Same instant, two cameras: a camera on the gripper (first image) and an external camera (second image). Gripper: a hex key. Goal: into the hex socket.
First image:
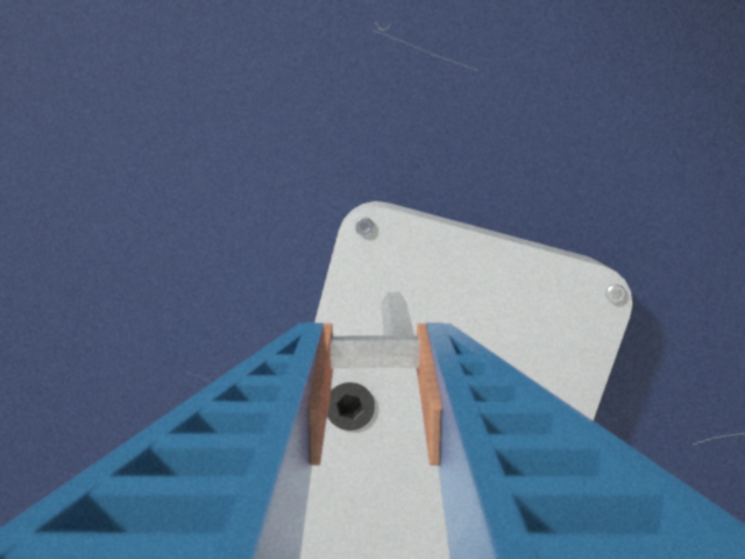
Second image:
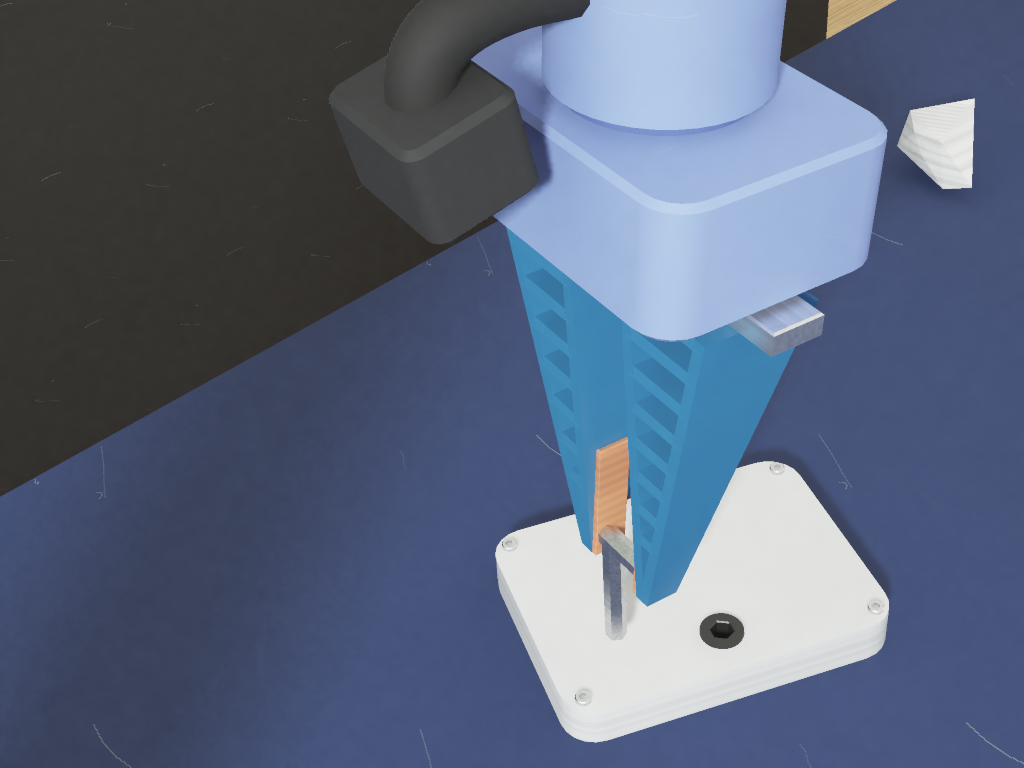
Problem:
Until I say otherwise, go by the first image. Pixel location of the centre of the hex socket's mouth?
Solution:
(349, 407)
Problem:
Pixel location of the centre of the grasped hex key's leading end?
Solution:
(393, 302)
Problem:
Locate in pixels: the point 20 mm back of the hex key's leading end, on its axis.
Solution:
(397, 326)
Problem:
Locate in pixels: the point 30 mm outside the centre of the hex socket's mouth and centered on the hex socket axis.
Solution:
(347, 462)
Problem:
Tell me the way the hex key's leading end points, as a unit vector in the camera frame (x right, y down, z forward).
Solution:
[-0.01, -0.21, 0.98]
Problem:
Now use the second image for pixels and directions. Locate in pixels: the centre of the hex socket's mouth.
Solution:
(721, 629)
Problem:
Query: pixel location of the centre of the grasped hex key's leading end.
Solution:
(616, 633)
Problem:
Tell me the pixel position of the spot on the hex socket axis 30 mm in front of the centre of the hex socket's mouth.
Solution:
(724, 554)
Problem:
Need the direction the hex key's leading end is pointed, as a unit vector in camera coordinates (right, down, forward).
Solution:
[0.06, 0.77, 0.63]
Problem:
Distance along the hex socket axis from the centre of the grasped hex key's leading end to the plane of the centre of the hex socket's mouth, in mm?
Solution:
8.4 mm
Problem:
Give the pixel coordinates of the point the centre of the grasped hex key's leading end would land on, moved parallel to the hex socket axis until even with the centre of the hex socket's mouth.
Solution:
(616, 654)
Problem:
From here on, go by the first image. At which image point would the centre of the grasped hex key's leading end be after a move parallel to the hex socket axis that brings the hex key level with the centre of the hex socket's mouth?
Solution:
(392, 294)
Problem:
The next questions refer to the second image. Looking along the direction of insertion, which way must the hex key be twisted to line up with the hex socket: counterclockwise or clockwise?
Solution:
clockwise
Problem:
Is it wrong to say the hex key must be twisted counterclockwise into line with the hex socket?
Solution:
Yes
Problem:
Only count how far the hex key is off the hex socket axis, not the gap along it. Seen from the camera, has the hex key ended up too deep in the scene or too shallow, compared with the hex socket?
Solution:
Too shallow
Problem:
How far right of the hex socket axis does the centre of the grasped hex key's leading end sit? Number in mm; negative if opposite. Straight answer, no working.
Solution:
-29.1
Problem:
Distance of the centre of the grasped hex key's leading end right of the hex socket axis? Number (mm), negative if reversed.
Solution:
-29.1
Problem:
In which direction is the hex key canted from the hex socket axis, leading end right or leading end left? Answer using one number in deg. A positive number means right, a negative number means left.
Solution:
0.0
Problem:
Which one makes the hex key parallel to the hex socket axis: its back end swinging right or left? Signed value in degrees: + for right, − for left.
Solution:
0.0
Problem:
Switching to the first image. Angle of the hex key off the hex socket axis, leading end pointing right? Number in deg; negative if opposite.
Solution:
0.0
